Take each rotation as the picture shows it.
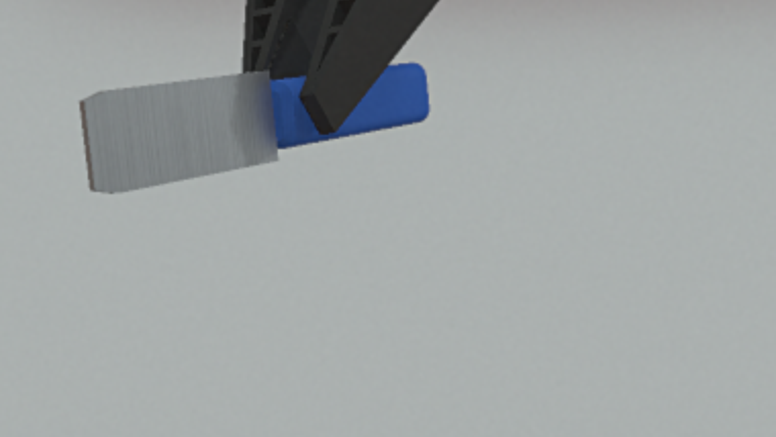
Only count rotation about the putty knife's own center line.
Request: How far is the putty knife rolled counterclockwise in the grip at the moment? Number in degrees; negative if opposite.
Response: -4
